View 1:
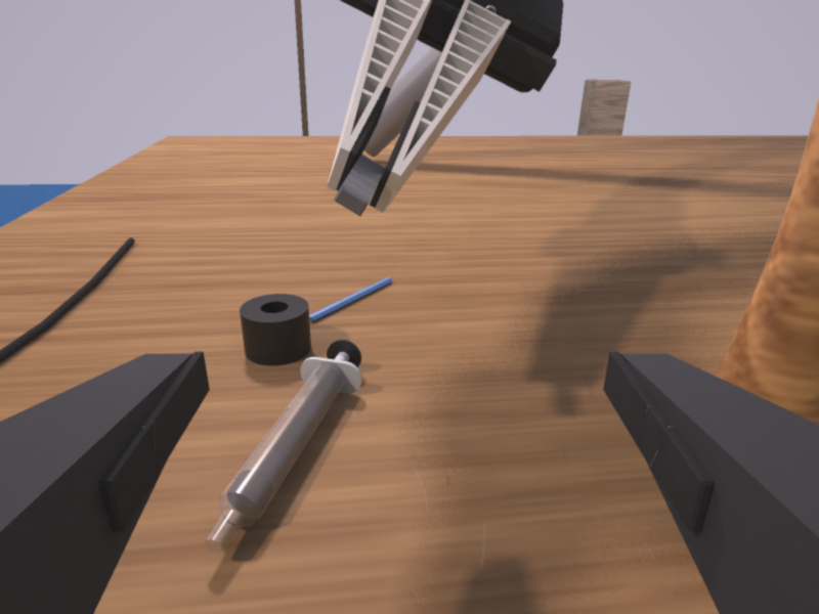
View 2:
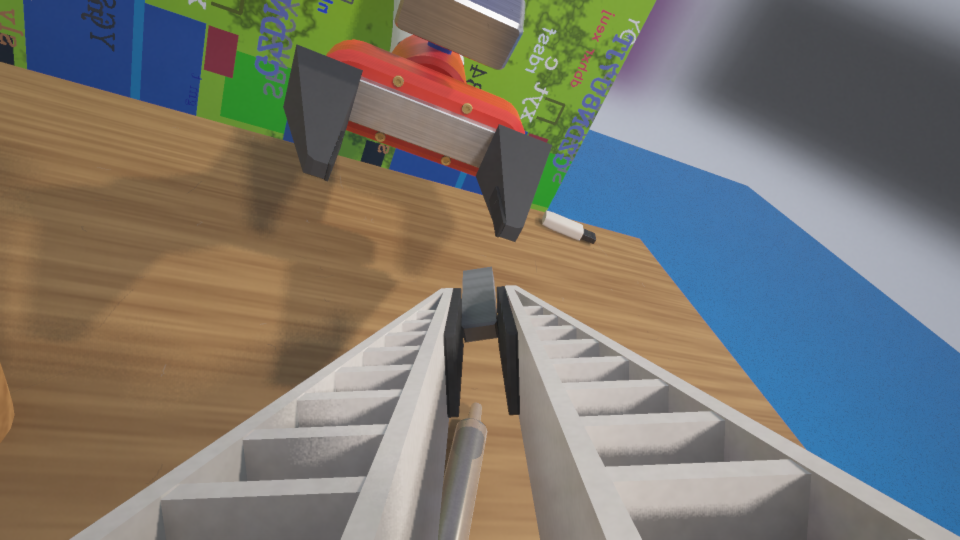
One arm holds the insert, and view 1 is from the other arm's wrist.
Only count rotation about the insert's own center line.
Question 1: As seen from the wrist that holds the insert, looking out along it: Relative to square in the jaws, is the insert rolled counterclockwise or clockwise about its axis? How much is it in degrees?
7° counterclockwise
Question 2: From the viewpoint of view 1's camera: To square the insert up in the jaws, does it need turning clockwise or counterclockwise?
counterclockwise
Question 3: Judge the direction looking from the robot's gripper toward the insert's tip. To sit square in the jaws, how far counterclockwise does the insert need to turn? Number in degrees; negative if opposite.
-7
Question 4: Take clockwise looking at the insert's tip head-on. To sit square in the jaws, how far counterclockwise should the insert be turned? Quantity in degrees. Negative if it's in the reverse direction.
7
